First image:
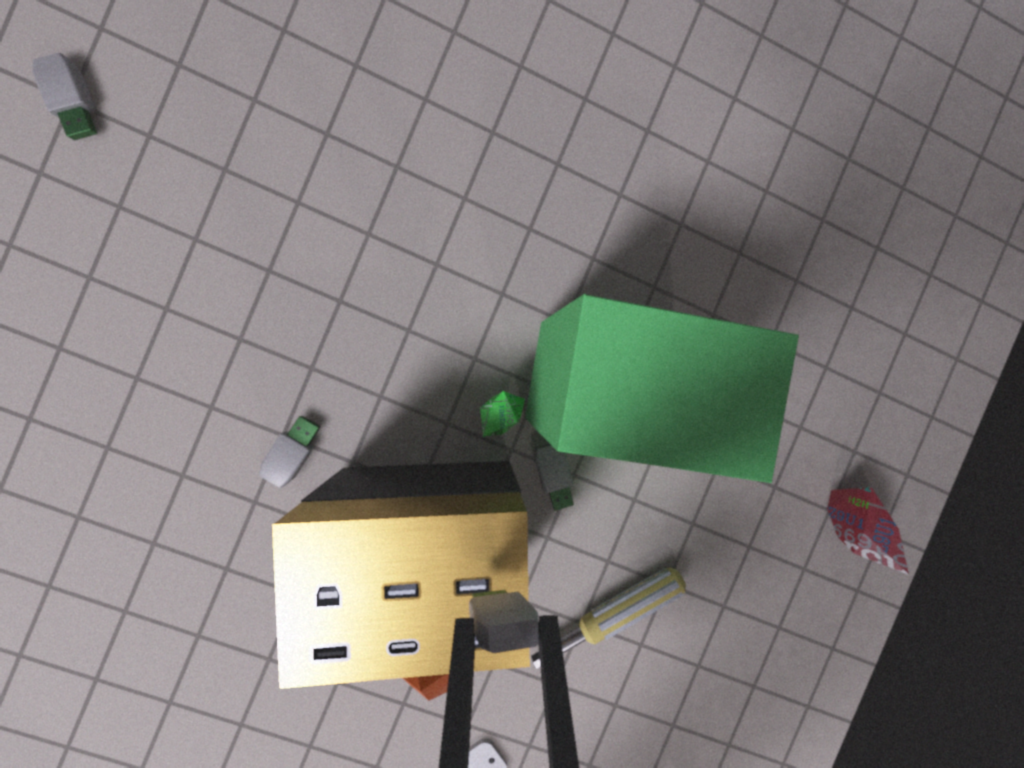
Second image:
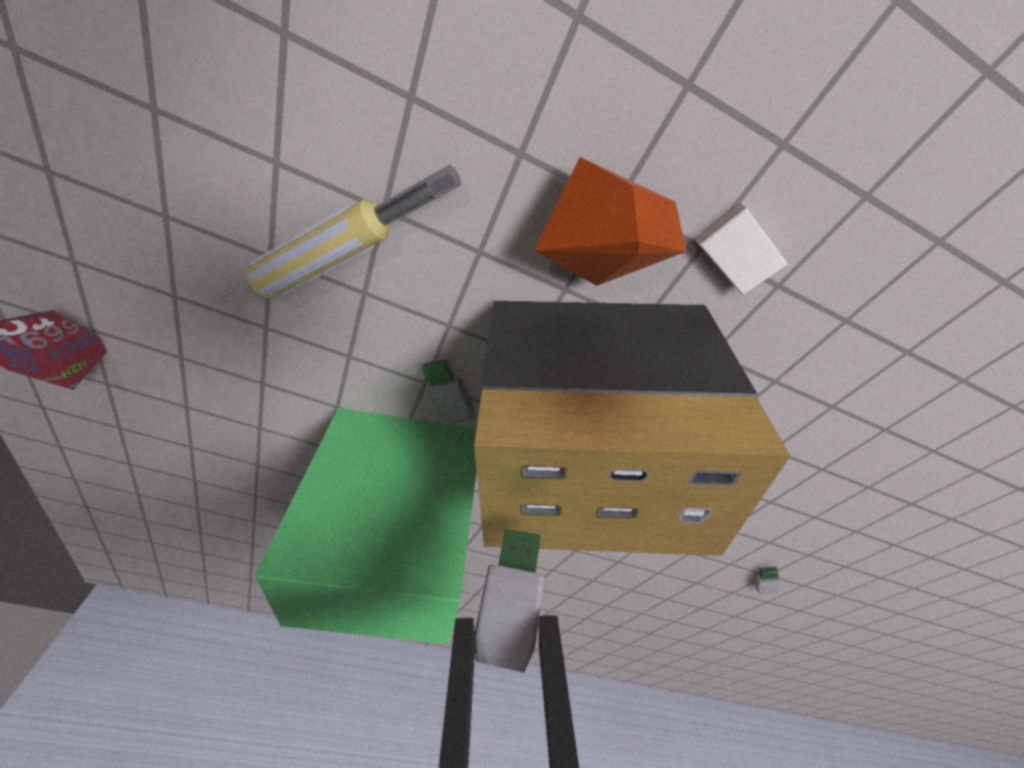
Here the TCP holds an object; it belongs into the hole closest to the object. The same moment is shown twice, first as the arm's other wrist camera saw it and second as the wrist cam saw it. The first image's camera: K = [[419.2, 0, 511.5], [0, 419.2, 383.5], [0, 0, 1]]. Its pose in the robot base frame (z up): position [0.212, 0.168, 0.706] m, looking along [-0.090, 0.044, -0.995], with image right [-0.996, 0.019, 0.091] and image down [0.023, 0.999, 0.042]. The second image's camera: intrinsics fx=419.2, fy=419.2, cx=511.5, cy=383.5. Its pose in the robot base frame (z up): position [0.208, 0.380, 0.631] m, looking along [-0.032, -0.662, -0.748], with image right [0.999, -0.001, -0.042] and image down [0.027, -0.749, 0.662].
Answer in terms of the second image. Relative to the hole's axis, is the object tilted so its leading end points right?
yes
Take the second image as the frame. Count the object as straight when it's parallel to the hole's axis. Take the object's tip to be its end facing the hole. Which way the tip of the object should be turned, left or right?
It should be turned to the left.
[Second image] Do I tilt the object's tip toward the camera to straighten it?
No.
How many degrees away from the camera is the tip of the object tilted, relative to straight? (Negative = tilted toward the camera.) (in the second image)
-14°
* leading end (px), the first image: (489, 598)
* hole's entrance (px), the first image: (472, 586)
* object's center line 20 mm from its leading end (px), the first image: (500, 615)
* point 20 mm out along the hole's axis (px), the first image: (472, 618)
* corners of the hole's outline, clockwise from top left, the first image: (455, 580), (489, 578), (489, 592), (455, 594)
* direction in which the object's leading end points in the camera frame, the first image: [-0.23, 0.21, 0.95]
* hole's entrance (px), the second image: (540, 510)
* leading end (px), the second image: (523, 533)
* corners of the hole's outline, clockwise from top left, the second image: (522, 505), (559, 506), (558, 514), (522, 513)
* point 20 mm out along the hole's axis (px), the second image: (541, 567)
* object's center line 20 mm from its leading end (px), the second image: (511, 599)
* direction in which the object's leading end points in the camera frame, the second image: [0.19, -0.81, 0.55]
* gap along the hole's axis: 9 mm
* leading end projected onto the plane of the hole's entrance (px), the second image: (523, 509)
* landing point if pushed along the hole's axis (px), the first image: (488, 585)
